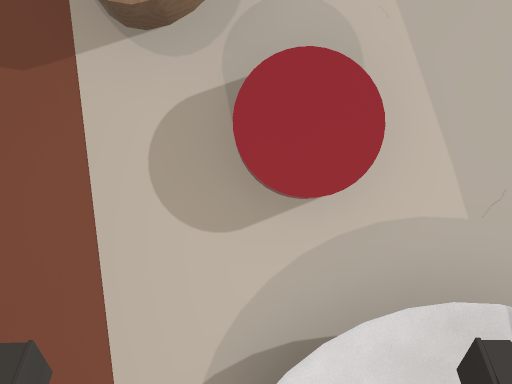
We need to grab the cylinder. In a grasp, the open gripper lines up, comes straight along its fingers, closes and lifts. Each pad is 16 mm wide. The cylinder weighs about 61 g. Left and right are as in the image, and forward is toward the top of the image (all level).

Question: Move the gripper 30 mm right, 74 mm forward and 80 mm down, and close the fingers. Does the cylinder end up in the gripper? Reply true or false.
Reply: true

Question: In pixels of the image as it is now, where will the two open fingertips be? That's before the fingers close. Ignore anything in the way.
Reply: [200, 121] and [447, 120]

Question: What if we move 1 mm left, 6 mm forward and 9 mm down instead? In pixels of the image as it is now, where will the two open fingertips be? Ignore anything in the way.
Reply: [55, 321] and [445, 319]
